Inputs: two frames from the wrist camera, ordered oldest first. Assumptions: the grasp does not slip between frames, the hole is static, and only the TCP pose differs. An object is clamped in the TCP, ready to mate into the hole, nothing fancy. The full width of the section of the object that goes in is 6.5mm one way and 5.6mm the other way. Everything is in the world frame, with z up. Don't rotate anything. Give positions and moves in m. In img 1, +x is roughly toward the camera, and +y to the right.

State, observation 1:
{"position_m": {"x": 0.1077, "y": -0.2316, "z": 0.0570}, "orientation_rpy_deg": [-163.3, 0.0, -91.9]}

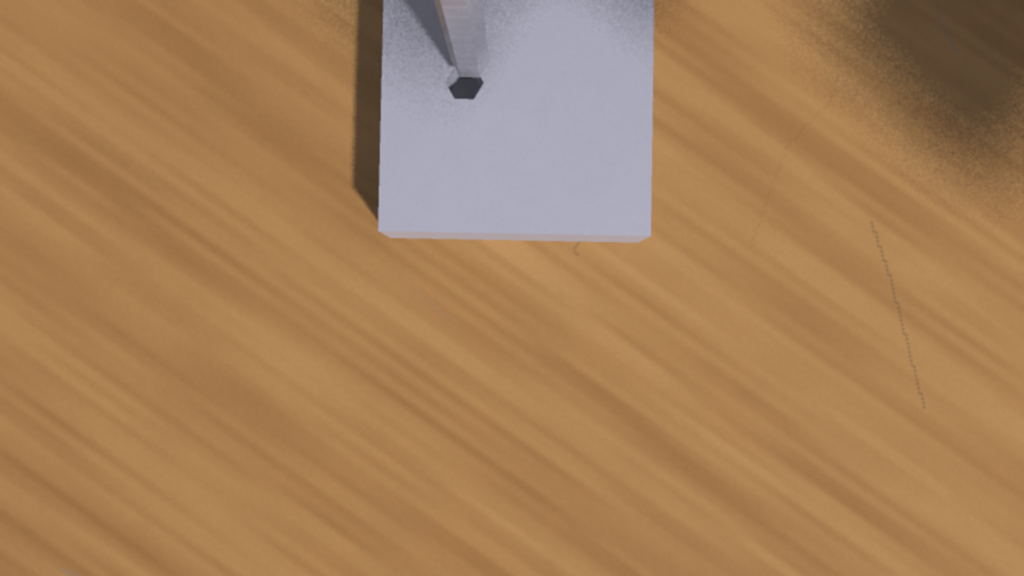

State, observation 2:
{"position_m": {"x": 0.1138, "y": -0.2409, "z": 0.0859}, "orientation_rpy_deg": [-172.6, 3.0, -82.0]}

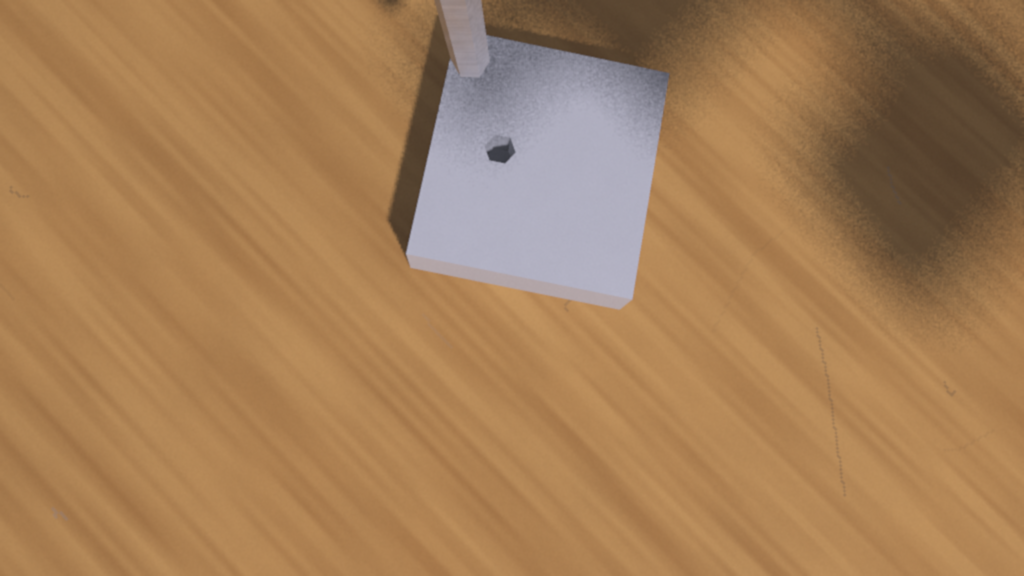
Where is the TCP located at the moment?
{"x": 0.1138, "y": -0.2409, "z": 0.0859}
